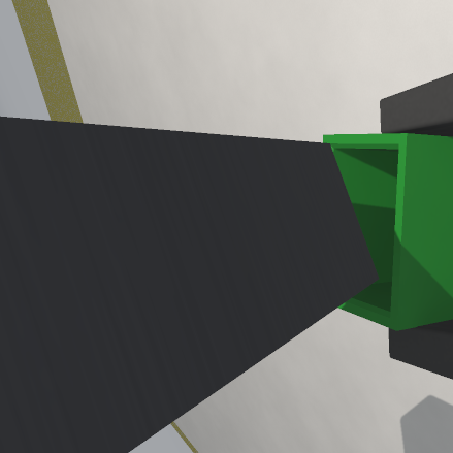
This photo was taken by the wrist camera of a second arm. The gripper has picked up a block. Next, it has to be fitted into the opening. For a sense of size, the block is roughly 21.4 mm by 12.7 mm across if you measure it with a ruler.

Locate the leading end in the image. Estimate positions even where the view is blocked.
(319, 224)

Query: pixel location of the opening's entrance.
(357, 225)

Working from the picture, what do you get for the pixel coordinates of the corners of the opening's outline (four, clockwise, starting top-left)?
(330, 147), (395, 148), (387, 312), (324, 289)

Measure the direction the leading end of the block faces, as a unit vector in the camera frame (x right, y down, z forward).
[0.35, -0.08, 0.93]

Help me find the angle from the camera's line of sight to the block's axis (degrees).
23°

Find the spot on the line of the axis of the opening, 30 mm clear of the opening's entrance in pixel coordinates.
(189, 233)

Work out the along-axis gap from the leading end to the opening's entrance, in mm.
11 mm

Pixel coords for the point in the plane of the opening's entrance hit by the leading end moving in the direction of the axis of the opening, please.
(371, 221)

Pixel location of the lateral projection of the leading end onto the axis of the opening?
(305, 227)

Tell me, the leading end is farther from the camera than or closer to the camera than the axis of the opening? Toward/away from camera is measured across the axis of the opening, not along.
closer

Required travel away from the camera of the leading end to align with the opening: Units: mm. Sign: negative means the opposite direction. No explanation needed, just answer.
+4

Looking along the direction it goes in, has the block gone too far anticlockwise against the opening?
Yes

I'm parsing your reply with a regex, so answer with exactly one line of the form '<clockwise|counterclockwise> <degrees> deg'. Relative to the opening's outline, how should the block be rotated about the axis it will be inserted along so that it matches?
clockwise 23 deg

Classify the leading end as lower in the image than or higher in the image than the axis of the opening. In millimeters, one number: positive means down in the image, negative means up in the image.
0

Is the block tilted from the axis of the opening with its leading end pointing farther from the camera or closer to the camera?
farther

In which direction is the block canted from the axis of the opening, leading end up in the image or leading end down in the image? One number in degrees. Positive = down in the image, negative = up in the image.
-5

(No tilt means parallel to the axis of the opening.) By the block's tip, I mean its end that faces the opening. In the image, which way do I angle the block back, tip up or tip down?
Tip down
